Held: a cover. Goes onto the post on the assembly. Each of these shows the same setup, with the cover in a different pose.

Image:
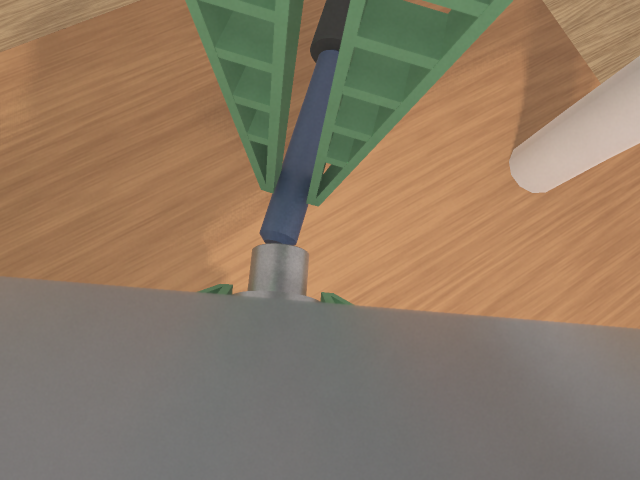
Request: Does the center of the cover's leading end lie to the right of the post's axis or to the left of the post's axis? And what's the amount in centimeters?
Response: right, 0.19 cm
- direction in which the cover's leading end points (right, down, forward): [0.06, -0.94, 0.33]
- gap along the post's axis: 0.17 cm

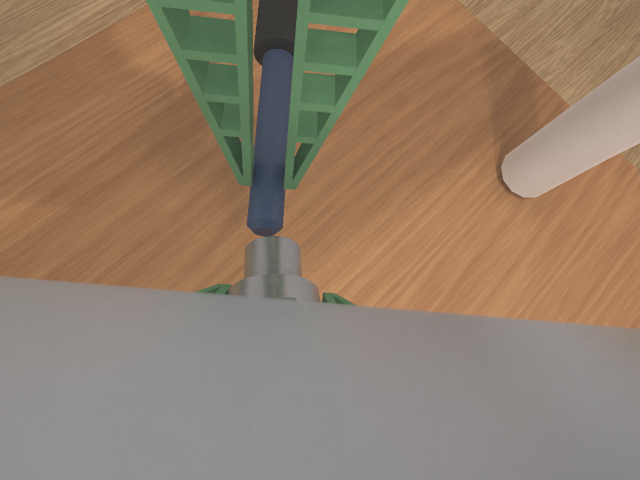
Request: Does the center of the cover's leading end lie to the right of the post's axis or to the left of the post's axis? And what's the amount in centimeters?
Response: right, 0.29 cm
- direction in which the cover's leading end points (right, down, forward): [-0.06, -0.85, 0.52]
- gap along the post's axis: 0.70 cm

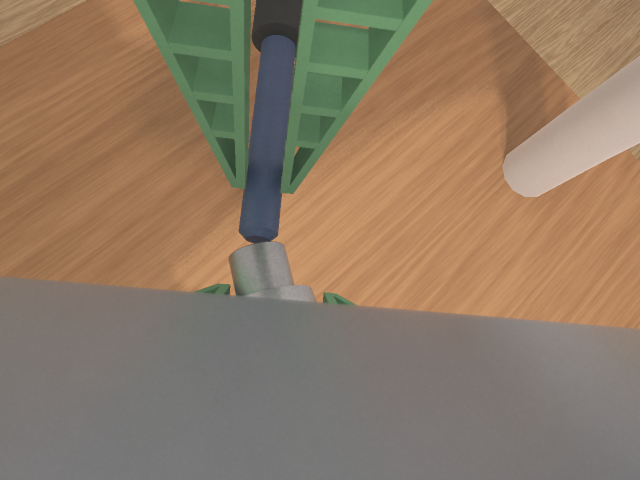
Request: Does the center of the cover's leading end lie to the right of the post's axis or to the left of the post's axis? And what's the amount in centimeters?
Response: right, 0.01 cm
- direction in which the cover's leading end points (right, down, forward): [-0.25, -0.92, 0.30]
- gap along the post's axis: 0.25 cm

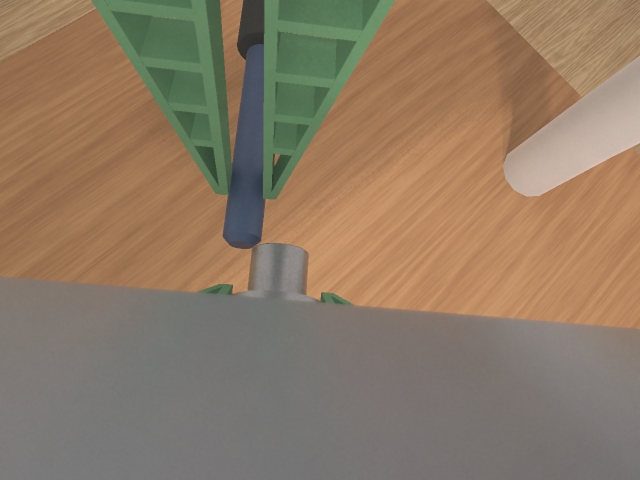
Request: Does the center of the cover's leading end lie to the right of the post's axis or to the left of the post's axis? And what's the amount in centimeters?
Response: right, 1.11 cm
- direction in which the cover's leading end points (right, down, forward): [0.06, -0.94, 0.33]
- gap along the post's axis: 0.13 cm
